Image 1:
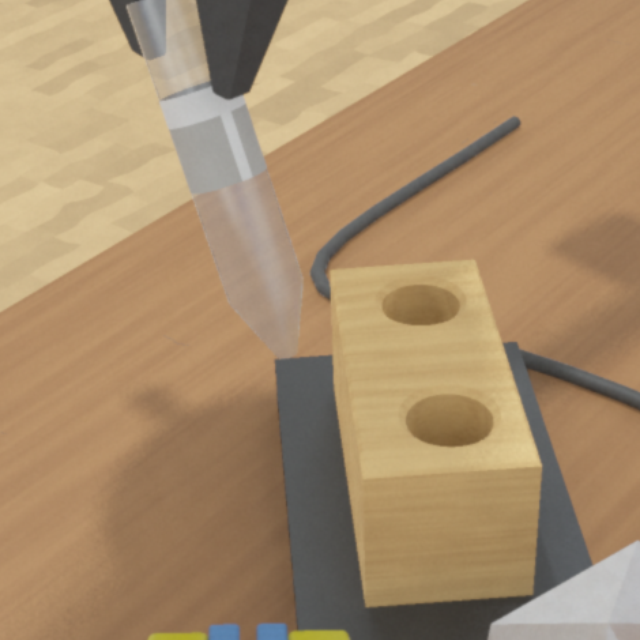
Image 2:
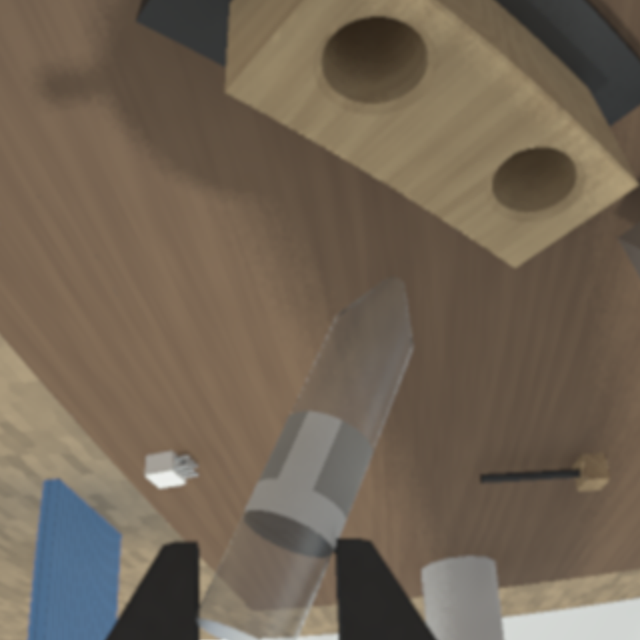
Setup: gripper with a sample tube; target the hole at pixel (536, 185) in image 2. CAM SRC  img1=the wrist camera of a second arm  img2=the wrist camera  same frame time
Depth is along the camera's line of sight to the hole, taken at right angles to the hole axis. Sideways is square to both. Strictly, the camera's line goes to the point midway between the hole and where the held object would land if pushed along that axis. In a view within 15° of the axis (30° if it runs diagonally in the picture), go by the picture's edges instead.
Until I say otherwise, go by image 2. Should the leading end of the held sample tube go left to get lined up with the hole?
No
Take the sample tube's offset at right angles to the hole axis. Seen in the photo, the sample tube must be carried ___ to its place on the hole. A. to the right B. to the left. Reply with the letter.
A
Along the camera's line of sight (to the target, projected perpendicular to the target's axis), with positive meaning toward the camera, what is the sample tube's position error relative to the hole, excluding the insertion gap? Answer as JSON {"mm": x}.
{"mm": -8.2}
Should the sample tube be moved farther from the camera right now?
No
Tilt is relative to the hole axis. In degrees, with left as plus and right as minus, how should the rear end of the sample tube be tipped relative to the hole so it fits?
-22°
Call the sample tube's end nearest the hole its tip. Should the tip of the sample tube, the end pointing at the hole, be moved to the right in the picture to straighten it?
No
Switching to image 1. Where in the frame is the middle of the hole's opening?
(449, 414)
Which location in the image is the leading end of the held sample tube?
(287, 355)
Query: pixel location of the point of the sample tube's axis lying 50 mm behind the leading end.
(214, 136)
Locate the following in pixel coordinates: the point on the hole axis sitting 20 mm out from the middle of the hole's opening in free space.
(451, 338)
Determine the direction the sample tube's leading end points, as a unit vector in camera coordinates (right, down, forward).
[0.31, 0.92, 0.25]
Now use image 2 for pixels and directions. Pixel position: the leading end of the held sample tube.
(395, 283)
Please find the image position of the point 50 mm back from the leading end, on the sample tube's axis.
(309, 483)
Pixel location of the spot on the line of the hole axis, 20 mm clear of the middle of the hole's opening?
(562, 255)
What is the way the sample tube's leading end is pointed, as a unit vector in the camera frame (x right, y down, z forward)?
[0.38, -0.82, 0.42]
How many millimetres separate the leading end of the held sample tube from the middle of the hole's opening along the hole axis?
10.5 mm
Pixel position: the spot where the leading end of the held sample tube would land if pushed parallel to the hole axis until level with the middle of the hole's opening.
(389, 247)
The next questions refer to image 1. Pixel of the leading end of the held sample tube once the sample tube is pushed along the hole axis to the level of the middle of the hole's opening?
(290, 394)
